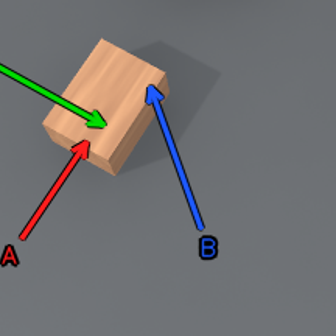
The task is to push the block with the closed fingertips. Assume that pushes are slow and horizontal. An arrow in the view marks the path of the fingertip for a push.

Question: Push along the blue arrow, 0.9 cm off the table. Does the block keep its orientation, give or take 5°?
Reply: No
